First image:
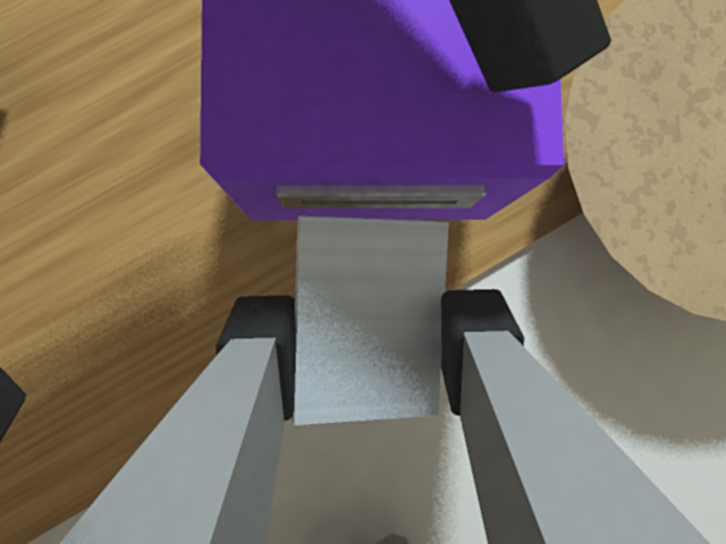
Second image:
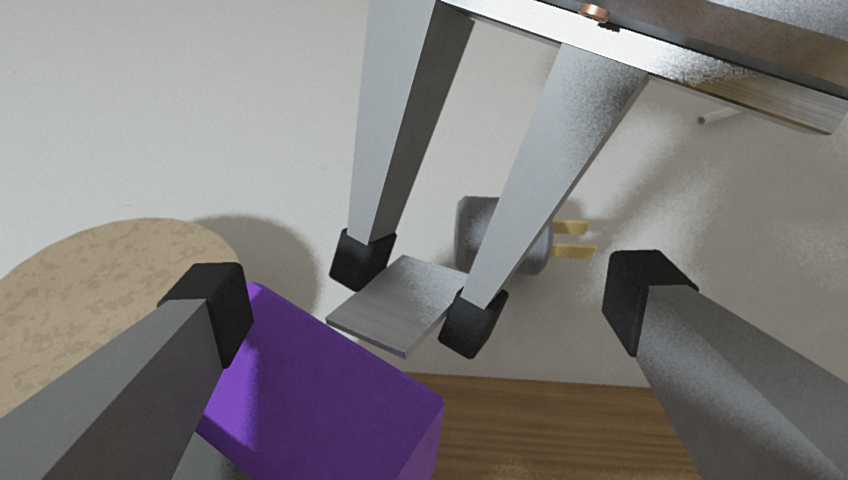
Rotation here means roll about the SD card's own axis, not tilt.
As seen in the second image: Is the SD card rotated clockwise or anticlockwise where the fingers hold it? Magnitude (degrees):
17° anticlockwise
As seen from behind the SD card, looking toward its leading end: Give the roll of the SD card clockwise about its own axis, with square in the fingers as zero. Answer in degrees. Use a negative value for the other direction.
17
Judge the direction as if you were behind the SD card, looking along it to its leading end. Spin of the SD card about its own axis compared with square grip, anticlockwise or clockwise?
Clockwise
